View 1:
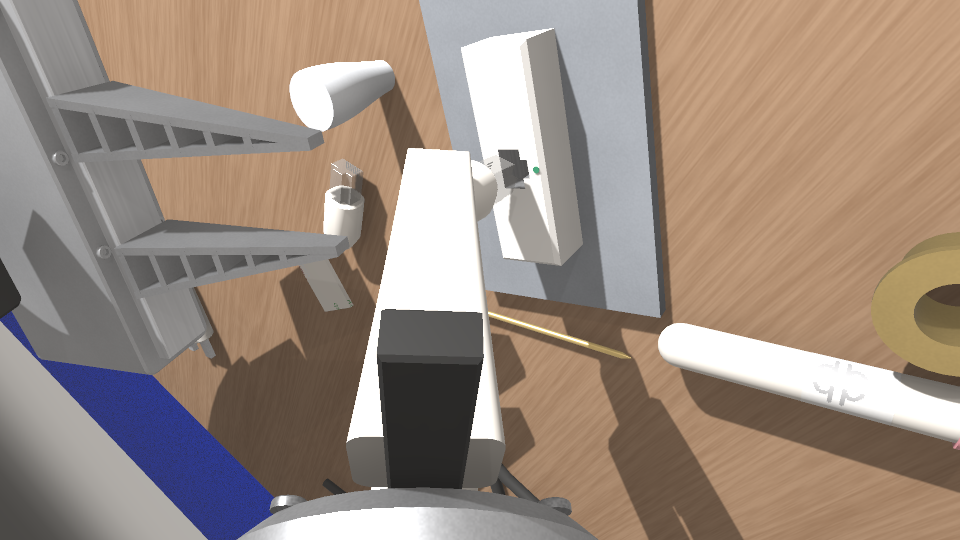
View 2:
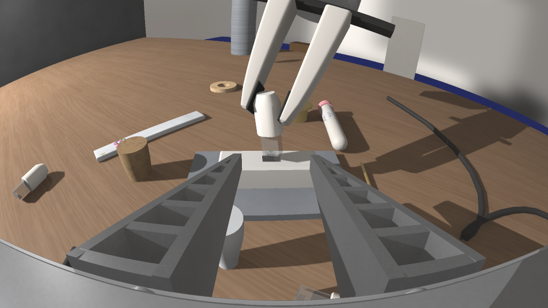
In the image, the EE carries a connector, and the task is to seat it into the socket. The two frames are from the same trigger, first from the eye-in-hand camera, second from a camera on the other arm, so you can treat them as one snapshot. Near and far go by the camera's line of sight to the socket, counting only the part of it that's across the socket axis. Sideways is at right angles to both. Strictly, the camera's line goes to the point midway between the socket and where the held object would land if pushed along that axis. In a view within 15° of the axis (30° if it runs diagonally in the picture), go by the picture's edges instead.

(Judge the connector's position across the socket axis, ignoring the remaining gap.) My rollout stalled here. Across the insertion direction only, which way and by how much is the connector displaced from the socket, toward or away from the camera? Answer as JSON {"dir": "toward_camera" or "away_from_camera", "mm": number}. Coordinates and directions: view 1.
{"dir": "away_from_camera", "mm": 2}

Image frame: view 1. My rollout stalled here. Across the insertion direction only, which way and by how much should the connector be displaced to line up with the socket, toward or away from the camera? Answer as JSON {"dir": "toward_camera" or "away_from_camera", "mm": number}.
{"dir": "toward_camera", "mm": 2}

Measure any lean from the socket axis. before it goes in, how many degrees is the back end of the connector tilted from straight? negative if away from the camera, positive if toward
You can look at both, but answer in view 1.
+9°

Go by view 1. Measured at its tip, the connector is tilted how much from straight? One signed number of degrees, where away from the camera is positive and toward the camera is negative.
+9°

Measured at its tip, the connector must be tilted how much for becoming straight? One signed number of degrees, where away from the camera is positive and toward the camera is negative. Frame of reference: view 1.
-9°

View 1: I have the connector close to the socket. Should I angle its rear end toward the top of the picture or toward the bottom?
Bottom

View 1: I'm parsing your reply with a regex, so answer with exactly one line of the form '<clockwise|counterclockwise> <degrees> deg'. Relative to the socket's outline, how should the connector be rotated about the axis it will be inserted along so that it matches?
counterclockwise 26 deg

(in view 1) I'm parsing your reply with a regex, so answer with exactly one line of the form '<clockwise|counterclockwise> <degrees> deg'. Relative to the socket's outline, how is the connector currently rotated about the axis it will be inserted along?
clockwise 26 deg
